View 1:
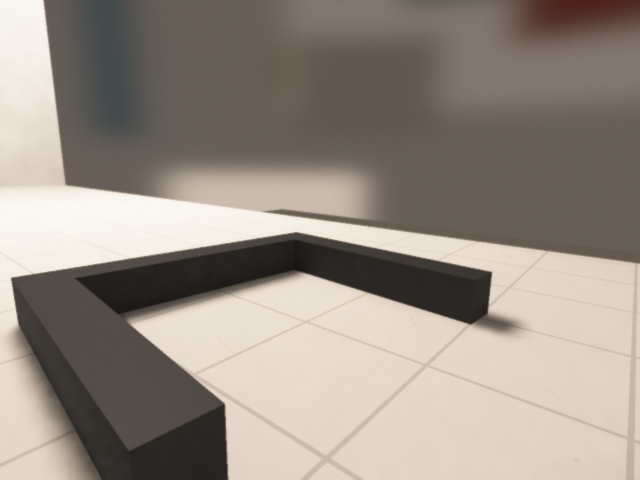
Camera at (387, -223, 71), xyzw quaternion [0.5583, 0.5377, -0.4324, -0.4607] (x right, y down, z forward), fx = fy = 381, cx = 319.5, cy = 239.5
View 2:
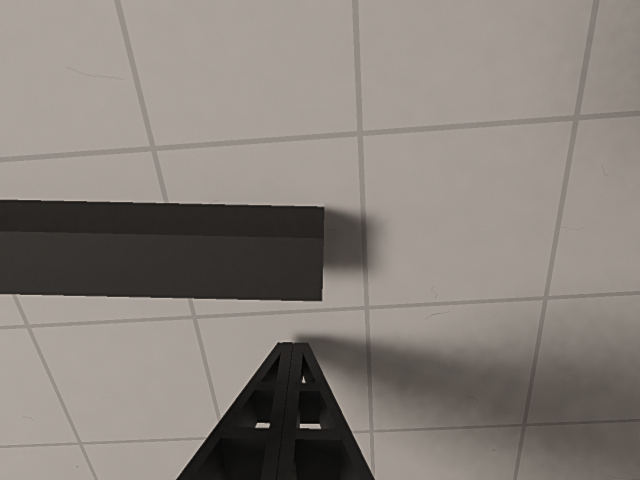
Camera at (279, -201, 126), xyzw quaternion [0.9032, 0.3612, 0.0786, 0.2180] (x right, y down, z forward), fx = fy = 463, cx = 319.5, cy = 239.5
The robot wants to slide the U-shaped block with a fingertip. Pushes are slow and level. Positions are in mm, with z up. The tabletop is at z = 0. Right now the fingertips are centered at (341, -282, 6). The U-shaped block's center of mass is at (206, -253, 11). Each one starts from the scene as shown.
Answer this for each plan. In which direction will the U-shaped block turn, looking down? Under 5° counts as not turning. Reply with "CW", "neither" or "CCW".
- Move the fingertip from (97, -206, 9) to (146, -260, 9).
CCW
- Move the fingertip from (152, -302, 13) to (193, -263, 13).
neither
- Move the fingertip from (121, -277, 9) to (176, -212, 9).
CW
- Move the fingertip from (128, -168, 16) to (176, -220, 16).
neither
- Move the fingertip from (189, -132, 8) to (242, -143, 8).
CW
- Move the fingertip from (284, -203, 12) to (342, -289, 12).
CW
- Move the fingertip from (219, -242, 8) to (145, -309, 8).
neither
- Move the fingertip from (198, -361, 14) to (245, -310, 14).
CCW
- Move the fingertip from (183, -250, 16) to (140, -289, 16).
CCW
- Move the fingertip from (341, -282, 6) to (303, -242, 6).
CCW
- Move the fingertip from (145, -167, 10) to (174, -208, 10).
neither
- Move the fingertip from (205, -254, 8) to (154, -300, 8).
neither
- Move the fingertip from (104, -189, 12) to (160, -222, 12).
neither
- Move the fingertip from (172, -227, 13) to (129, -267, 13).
CCW
